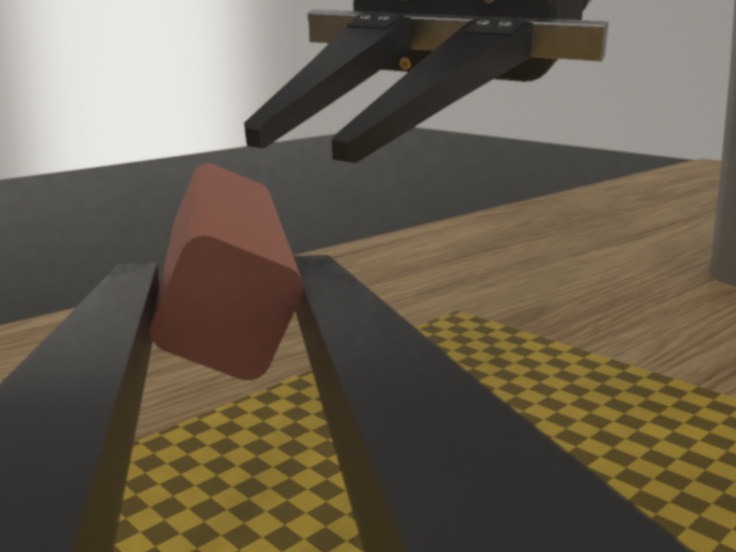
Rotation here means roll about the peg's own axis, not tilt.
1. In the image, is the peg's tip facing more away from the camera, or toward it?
Away

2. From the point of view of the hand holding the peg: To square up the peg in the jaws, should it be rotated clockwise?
No
